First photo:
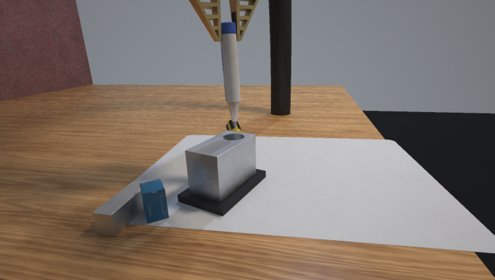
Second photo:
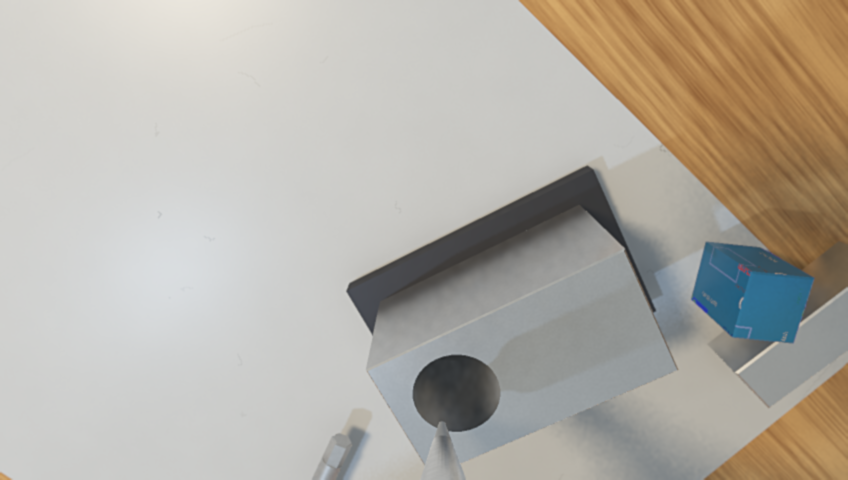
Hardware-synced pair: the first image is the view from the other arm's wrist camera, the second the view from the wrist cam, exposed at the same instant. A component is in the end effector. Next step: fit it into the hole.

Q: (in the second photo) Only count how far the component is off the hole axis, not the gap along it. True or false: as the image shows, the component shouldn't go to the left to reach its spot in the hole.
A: True
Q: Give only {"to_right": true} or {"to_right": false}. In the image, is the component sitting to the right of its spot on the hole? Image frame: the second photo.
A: {"to_right": false}
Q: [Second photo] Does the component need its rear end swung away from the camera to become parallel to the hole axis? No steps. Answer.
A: No
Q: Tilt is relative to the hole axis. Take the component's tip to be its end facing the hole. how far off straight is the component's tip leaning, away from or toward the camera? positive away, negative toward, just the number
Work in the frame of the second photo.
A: -4°
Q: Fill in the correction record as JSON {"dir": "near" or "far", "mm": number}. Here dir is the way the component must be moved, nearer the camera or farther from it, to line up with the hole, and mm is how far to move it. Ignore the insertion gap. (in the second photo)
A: {"dir": "near", "mm": 2.8}
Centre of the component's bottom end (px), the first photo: [235, 127]
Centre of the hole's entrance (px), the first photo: [233, 136]
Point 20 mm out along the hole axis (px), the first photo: [232, 119]
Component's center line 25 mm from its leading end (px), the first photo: [233, 105]
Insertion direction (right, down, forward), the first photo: [0.03, 0.95, 0.32]
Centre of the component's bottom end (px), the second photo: [441, 424]
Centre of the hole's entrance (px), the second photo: [456, 394]
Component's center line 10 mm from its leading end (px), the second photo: [442, 450]
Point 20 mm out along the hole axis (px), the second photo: [459, 437]
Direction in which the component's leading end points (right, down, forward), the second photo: [0.01, -0.36, 0.93]
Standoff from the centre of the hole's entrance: 9.8 mm
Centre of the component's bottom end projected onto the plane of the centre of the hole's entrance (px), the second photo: [441, 403]
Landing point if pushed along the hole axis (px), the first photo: [235, 135]
